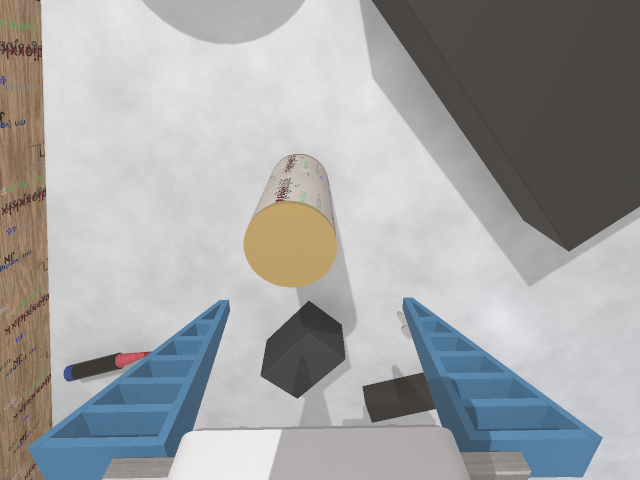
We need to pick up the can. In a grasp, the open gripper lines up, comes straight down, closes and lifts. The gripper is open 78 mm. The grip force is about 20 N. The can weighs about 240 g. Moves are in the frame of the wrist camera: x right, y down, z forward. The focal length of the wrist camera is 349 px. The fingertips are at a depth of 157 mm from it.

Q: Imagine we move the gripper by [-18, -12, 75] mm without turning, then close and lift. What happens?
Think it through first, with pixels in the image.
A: Open fingertips: [230, 265] and [348, 264]
Their height above the table: 109 mm
Way in: clear.
The fingers overlap it by 25 mm from their tips.
They meet a corner or a slope.
That's too steep for friction to hold.
Answer: It slips out as the fingers close.
